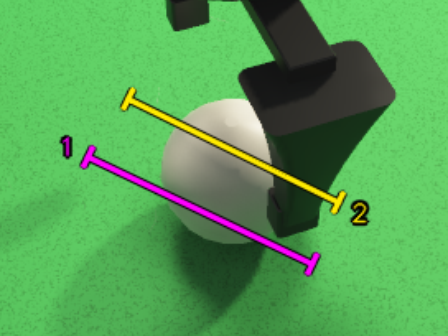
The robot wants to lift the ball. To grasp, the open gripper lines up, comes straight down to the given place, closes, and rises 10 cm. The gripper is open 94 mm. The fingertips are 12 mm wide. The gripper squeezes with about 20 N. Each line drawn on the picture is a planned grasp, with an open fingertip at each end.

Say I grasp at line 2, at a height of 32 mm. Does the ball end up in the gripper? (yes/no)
yes
